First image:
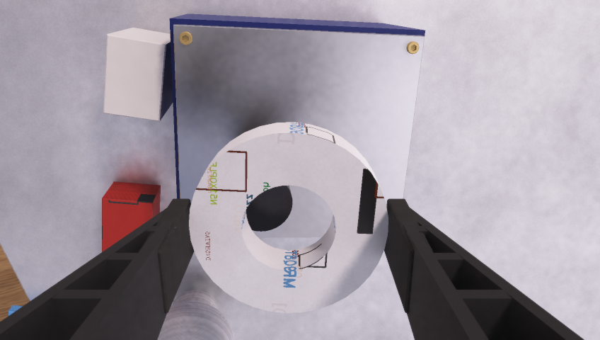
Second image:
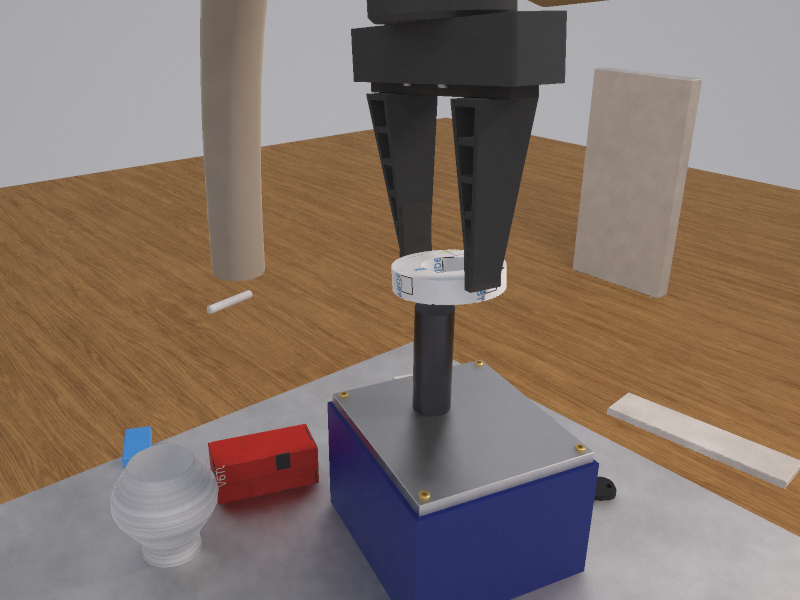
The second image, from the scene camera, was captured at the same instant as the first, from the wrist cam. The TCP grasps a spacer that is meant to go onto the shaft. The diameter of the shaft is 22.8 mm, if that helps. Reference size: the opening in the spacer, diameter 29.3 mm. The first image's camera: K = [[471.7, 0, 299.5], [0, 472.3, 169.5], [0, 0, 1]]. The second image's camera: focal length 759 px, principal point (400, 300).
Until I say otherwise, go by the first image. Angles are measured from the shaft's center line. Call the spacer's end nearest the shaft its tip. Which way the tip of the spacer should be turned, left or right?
It should be turned to the left.
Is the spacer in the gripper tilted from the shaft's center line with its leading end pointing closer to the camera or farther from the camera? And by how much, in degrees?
1° farther
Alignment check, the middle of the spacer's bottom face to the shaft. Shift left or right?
left
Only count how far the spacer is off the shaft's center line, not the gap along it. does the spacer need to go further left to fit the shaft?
yes
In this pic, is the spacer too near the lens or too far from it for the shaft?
Too near
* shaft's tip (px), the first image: (261, 203)
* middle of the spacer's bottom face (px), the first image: (289, 211)
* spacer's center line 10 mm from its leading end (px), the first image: (288, 224)
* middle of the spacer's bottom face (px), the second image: (449, 287)
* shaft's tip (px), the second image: (434, 307)
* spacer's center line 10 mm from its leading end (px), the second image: (448, 269)
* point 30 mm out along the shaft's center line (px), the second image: (436, 257)
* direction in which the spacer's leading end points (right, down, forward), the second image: [0.04, 0.95, 0.31]
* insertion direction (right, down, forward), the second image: [-0.01, 0.92, 0.40]
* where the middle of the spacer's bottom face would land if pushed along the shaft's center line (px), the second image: (448, 312)
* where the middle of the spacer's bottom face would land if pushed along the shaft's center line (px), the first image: (285, 194)
